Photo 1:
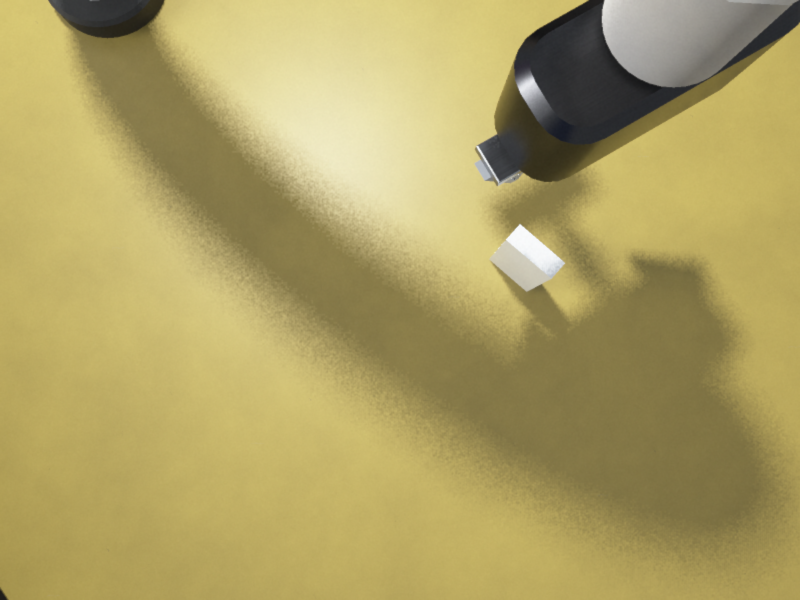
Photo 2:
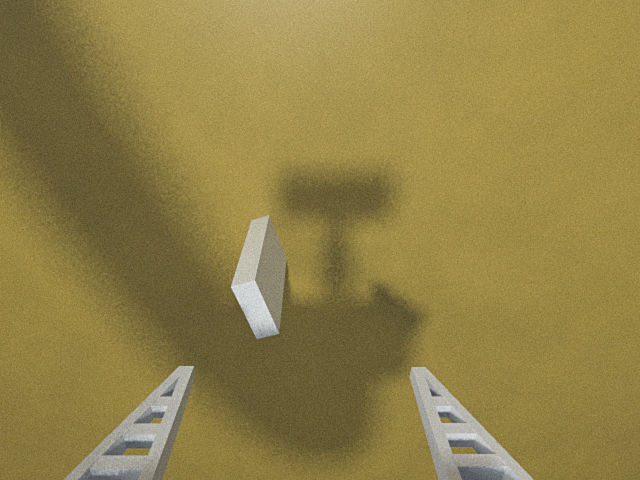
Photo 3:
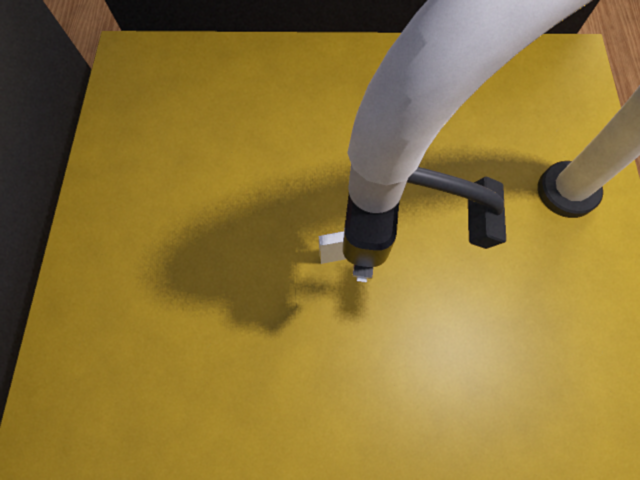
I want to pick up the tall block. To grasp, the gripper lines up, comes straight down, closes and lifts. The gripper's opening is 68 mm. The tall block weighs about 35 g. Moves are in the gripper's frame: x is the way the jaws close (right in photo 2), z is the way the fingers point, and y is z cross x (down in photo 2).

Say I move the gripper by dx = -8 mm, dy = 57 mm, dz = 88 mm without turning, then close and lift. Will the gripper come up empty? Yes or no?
Yes

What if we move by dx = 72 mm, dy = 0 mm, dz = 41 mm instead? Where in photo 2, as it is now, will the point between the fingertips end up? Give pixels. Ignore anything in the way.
(477, 296)

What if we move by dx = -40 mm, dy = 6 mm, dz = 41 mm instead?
(207, 305)

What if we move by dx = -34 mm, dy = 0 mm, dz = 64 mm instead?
(231, 264)

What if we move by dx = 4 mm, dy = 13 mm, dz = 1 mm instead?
(316, 398)
